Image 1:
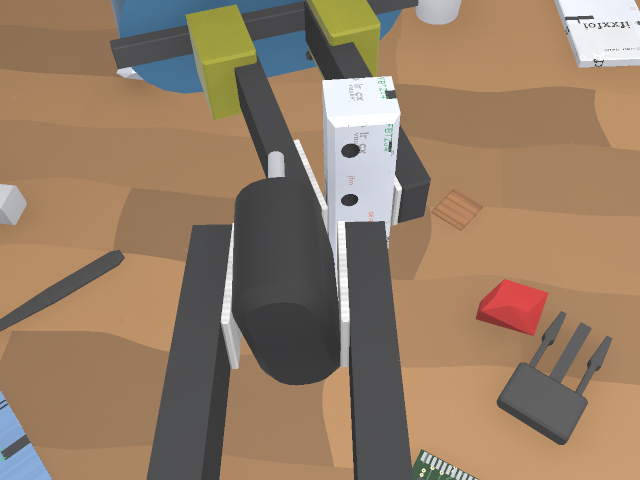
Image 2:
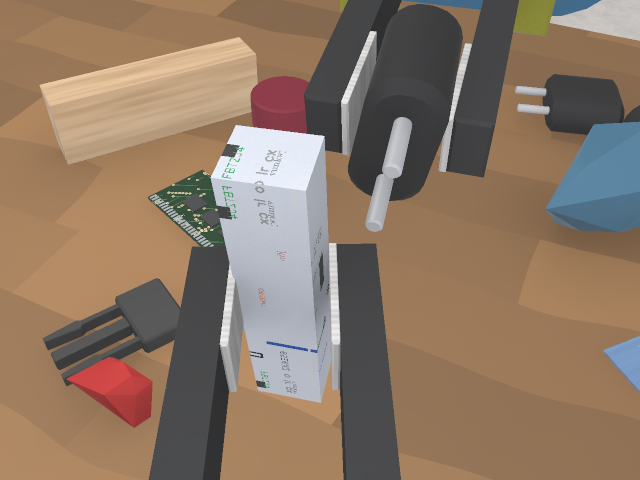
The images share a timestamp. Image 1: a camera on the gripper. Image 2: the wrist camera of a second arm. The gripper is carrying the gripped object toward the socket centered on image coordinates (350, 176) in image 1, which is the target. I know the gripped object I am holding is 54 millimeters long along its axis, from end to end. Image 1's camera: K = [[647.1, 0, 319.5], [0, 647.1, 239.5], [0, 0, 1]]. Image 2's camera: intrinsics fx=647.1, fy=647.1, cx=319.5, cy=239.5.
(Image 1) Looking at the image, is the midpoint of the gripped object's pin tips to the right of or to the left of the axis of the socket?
left
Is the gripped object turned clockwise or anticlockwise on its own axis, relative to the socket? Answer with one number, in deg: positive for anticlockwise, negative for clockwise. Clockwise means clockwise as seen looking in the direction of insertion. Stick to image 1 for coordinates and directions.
11
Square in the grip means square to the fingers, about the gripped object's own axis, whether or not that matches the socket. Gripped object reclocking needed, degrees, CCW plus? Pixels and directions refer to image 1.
-11°
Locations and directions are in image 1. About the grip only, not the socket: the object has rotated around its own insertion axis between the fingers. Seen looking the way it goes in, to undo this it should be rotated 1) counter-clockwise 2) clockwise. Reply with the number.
2
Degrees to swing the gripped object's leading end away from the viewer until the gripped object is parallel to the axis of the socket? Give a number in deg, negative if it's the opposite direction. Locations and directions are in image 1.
0
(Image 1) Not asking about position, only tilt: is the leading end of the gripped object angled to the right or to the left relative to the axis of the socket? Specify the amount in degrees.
0 degrees
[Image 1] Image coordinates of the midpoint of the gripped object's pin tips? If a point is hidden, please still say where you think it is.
[284, 181]
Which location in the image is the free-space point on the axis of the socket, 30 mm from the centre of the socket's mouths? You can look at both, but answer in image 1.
[362, 258]
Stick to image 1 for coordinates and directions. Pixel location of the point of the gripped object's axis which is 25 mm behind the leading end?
[287, 248]
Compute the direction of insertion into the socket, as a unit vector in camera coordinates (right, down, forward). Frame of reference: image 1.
[-0.07, -0.75, 0.66]
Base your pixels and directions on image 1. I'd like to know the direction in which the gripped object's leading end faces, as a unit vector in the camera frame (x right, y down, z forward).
[-0.07, -0.75, 0.66]
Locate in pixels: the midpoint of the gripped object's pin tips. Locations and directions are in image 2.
[382, 201]
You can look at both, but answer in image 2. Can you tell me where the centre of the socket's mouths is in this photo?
[303, 192]
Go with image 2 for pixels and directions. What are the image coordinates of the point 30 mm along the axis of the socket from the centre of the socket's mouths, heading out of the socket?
[330, 113]
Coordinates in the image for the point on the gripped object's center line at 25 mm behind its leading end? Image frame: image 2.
[398, 131]
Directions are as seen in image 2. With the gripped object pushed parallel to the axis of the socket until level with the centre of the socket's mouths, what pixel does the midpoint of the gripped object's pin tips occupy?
[381, 202]
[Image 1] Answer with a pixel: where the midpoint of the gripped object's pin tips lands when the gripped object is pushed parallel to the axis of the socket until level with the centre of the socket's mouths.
[284, 179]
